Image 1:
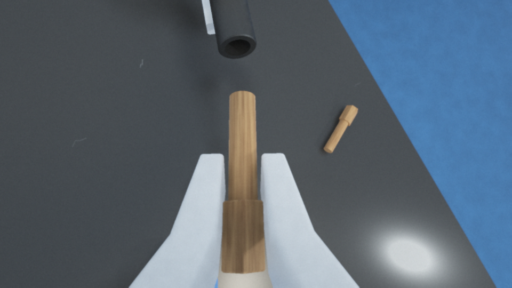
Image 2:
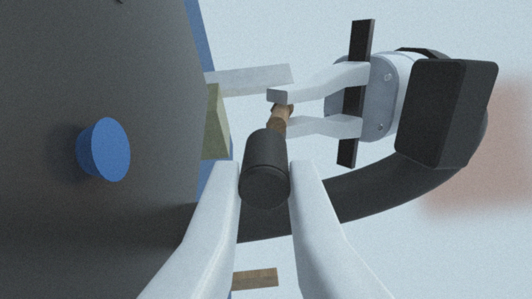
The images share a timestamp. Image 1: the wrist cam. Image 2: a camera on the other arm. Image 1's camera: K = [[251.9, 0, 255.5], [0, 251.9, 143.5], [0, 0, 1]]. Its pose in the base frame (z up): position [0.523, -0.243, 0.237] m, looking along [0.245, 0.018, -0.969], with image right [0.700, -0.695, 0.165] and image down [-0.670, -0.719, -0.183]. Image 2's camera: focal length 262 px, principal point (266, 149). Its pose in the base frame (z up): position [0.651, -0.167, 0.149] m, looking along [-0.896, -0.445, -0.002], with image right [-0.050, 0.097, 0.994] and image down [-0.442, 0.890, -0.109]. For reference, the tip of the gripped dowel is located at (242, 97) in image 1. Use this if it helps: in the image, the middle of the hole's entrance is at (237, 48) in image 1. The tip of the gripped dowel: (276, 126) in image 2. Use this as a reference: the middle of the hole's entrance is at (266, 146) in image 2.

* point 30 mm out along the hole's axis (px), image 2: (267, 115)
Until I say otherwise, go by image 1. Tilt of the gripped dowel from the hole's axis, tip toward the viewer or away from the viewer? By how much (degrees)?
7° away
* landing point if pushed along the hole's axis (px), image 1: (231, 42)
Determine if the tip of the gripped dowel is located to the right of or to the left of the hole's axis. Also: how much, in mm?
1.9 mm left
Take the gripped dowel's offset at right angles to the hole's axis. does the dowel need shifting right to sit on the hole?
yes
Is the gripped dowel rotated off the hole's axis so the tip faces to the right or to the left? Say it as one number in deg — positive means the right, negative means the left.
9
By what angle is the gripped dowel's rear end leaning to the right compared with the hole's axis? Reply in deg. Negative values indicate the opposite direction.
-9
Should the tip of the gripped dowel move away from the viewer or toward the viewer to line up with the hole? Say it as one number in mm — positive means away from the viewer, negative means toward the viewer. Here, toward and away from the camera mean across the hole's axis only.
4.2
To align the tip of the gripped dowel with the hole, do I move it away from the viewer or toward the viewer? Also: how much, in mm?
4.2 mm away
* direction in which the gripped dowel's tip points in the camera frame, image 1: [-0.02, -0.94, 0.33]
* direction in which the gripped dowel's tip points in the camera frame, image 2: [-0.12, 0.33, -0.94]
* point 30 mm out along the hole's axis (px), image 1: (252, 121)
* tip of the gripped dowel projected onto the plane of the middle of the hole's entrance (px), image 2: (277, 151)
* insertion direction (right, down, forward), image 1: [-0.19, -0.96, 0.23]
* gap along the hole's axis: 22.3 mm
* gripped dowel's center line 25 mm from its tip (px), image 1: (242, 167)
